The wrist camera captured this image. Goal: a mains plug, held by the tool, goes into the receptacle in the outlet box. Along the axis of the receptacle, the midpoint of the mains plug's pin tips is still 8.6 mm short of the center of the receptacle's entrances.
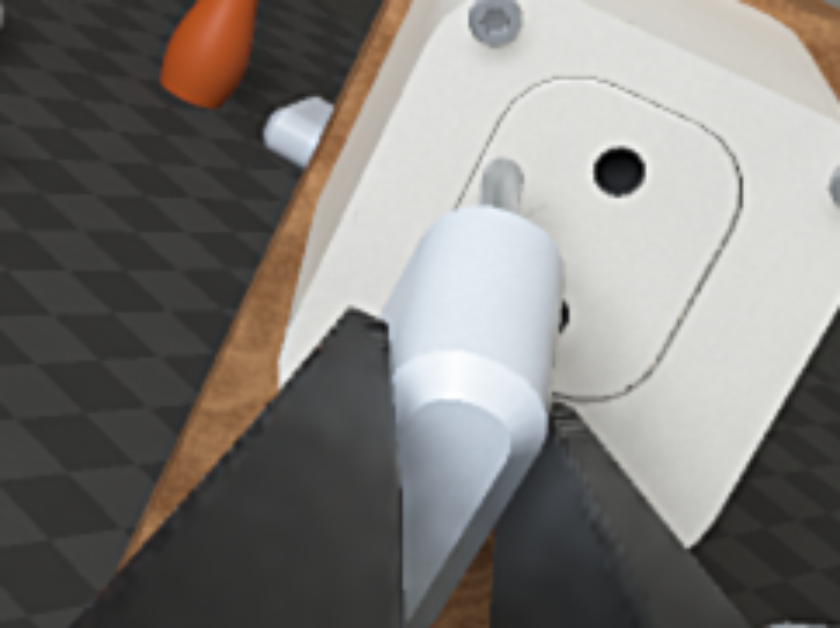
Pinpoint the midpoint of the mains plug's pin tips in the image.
(466, 242)

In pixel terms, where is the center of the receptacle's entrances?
(581, 244)

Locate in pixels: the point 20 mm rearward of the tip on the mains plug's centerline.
(444, 345)

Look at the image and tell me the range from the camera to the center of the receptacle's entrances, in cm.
22.1 cm

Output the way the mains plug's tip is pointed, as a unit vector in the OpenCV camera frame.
[0.11, -0.51, 0.85]

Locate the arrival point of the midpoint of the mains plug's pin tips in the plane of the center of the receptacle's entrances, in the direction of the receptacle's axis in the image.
(466, 215)

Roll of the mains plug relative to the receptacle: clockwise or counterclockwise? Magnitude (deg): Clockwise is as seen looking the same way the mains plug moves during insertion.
0.0°

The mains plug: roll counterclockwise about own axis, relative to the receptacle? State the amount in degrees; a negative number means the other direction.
0.0

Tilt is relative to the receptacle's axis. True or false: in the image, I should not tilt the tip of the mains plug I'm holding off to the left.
False

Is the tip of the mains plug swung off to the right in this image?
Yes.

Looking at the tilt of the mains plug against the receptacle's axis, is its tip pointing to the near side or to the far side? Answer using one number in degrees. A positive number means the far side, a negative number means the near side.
-10.3

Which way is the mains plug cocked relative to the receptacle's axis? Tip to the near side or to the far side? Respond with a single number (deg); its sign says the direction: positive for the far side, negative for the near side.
-10.3

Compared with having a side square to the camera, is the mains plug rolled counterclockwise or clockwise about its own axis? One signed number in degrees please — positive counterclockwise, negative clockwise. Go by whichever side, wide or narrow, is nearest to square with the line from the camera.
-14.7

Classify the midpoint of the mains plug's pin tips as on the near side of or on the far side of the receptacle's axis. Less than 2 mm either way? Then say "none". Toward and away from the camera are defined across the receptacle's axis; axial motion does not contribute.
Near side

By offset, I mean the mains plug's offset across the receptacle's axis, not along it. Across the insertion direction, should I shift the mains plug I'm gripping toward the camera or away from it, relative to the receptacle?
I should shift it away from the camera.
